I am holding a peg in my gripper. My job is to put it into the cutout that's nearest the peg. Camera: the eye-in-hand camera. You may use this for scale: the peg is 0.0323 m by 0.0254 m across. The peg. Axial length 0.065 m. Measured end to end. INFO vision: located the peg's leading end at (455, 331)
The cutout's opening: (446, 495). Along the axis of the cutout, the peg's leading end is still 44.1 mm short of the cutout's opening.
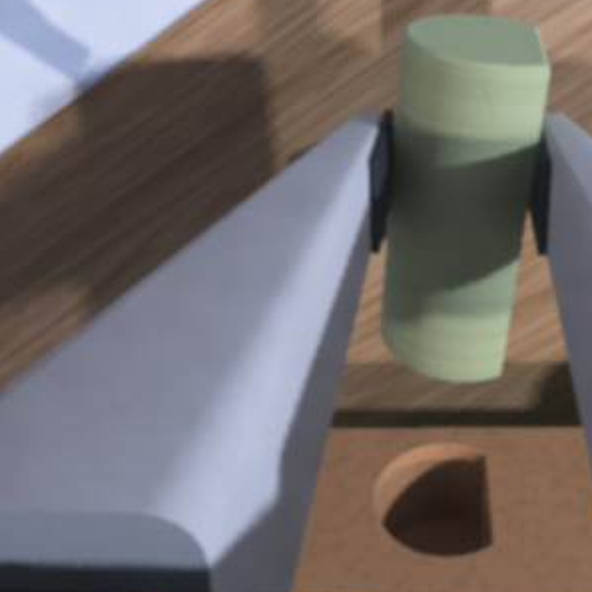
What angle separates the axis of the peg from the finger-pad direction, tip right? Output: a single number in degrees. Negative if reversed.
-5
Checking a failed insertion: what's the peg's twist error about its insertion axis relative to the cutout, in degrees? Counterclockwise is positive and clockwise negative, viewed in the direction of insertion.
-2°
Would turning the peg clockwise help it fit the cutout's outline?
No.
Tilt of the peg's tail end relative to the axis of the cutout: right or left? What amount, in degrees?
5° right
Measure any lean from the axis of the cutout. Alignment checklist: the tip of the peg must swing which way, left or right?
right
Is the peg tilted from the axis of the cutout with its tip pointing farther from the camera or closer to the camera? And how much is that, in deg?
5° farther
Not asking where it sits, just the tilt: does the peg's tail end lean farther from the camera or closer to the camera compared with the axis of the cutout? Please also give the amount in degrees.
5° closer
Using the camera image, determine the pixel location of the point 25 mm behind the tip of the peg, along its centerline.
(468, 231)
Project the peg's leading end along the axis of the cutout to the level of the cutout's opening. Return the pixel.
(453, 494)
